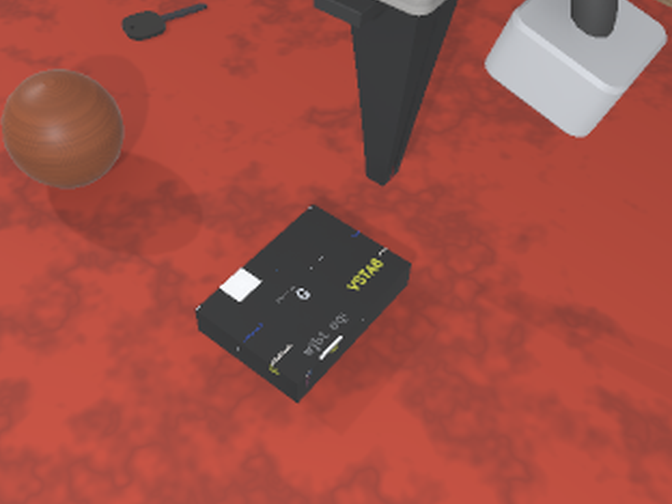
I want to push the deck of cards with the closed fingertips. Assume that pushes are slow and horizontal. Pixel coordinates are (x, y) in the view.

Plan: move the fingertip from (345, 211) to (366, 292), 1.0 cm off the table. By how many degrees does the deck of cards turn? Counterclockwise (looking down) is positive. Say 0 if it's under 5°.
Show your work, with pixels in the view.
In the view, it goes mostly down.
The center of mass is at (305, 296).
The push's line passes right of the center of mass.
Pushing down, right of the center of mass, turns it clockwise.
Answer: -24
